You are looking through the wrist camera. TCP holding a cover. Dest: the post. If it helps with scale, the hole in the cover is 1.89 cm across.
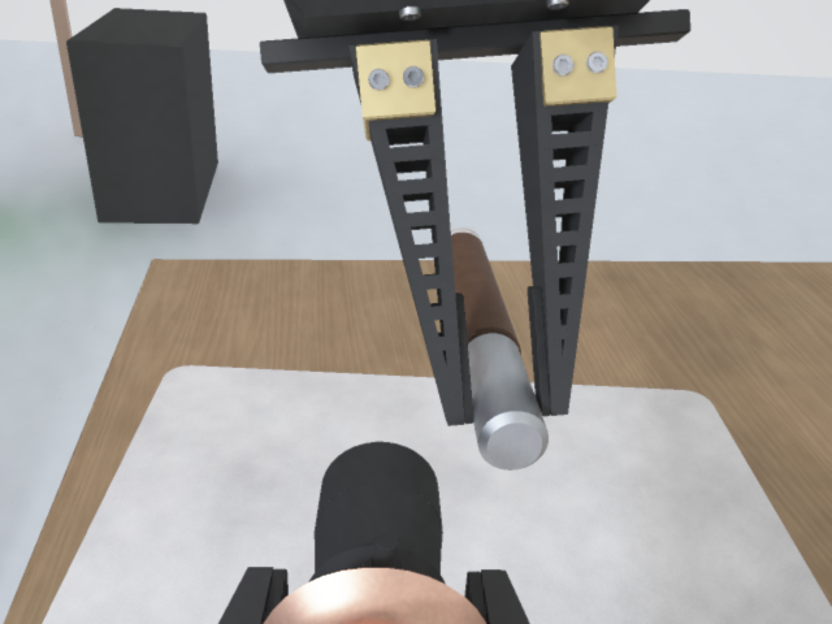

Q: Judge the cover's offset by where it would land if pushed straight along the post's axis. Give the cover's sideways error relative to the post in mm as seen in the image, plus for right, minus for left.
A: -31.3 mm
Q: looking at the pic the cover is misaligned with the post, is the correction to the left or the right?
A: to the right
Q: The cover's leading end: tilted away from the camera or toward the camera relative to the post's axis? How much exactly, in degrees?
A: away, 2.5°
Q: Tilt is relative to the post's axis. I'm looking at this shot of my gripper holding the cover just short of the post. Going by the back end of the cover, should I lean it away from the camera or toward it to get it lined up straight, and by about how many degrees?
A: Away from the camera, 2.5°
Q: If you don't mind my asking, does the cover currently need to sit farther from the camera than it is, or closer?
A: farther
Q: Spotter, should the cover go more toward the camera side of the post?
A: No
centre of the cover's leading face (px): (380, 490)
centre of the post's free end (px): (514, 446)
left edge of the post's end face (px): (487, 449)
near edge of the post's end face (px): (512, 423)
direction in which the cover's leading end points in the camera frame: [-0.03, -0.38, 0.92]
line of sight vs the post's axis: 36.8°
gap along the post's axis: 23.5 mm
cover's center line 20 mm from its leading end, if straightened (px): (378, 561)
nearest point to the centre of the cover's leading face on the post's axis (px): (532, 511)
